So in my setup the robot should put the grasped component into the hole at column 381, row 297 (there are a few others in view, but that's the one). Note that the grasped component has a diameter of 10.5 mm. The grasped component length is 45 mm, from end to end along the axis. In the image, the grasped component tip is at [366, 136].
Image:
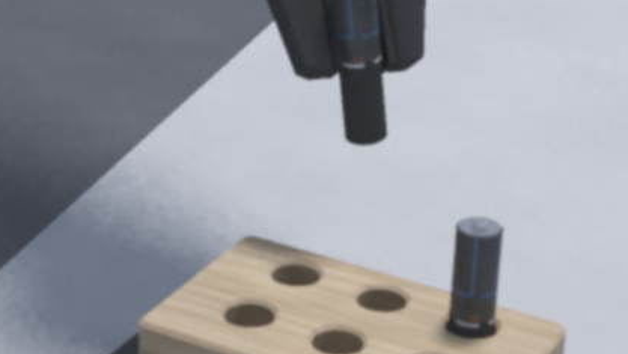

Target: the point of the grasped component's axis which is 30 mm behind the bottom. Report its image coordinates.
[356, 25]
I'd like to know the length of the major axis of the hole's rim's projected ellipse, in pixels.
50 px
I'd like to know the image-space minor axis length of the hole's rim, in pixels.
24 px
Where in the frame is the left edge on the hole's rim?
[356, 295]
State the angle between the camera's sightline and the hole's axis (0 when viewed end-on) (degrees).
61 deg
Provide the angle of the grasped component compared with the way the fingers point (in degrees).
38 deg
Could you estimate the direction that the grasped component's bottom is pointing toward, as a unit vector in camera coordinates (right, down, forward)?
[0.11, 0.89, 0.44]
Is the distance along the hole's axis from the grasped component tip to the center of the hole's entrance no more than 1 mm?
No
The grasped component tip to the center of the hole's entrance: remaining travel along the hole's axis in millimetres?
24.2 mm
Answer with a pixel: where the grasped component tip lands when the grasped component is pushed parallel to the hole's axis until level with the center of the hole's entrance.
[361, 224]
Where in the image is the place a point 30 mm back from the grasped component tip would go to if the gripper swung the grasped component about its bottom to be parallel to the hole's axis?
[373, 21]
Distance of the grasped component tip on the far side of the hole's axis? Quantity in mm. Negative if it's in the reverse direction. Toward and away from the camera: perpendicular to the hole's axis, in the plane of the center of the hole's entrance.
36.4
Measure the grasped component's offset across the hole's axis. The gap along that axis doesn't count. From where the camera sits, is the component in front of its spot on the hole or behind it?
behind
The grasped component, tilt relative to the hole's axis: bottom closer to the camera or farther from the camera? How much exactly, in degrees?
Farther, 4 deg
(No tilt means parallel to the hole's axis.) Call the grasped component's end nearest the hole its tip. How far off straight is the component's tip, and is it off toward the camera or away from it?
4°, away from the camera
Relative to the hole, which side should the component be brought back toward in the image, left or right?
Right
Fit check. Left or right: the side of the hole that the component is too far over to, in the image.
Left
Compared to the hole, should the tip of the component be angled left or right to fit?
Left.
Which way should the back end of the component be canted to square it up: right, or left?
It should be canted right.
